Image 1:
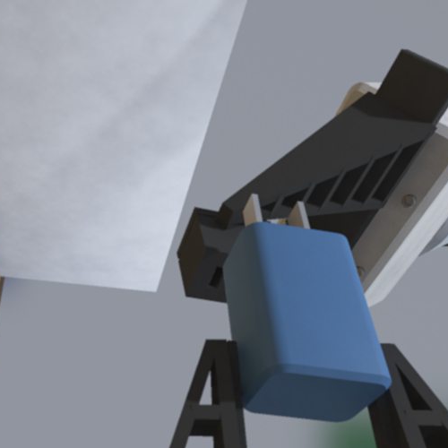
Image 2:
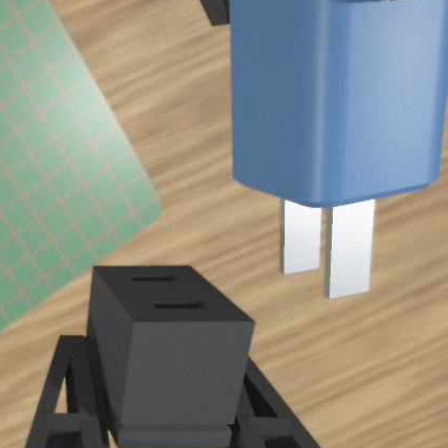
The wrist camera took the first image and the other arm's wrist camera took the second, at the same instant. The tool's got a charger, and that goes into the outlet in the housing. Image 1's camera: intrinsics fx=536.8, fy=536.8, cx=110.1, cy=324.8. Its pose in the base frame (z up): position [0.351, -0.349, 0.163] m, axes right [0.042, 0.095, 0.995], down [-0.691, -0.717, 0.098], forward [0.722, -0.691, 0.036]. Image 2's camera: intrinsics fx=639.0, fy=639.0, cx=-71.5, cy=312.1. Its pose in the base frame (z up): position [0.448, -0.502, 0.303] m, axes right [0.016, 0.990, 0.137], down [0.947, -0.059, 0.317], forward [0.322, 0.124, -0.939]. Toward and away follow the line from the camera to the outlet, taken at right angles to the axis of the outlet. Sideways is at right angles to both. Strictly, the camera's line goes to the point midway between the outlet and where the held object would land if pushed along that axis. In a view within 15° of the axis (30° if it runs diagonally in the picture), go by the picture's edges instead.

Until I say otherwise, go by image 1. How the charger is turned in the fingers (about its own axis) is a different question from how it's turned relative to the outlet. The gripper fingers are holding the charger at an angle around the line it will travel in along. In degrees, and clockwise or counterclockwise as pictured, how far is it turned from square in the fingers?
10 degrees, clockwise
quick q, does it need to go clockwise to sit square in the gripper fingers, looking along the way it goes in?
no
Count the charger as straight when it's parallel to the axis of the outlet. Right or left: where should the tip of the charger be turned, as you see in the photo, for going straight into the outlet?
left
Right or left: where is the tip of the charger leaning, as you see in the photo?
right
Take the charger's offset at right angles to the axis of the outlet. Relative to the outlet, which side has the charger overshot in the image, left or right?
Right
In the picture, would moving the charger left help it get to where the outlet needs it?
Yes
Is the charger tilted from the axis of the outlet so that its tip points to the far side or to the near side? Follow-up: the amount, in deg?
7 degrees to the near side
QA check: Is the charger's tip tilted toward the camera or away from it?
The tip is tilted 7° toward the camera.
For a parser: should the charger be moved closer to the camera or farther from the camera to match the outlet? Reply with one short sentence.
It should be moved farther from the camera.
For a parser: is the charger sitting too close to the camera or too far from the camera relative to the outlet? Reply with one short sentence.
It is too close to the camera.
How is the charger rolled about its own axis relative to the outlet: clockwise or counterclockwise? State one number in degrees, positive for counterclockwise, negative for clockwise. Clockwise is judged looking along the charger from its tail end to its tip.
+3
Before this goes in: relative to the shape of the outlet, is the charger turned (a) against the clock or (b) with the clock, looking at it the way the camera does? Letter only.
a
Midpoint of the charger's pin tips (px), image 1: (272, 206)
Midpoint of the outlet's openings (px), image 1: (236, 280)
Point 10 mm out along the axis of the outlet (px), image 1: (243, 302)
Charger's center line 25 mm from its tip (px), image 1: (287, 276)
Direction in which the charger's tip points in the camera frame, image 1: [0.03, -0.81, 0.59]
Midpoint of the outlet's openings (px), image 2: (165, 290)
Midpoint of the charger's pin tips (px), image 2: (321, 283)
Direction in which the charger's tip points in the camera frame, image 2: [0.19, 0.91, 0.36]
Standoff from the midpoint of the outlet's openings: 0.1 cm
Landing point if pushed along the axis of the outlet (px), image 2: (319, 287)
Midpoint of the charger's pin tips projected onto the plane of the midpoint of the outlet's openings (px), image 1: (271, 204)
